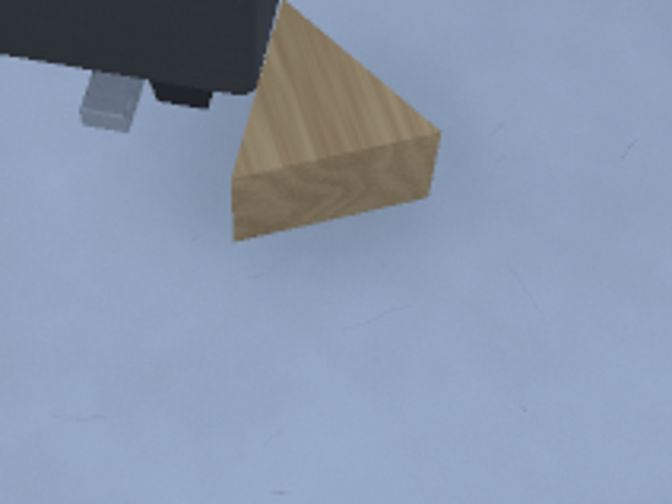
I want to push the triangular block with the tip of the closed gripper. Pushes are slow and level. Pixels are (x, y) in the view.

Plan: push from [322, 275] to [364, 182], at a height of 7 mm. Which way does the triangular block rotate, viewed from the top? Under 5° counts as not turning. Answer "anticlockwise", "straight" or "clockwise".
anticlockwise
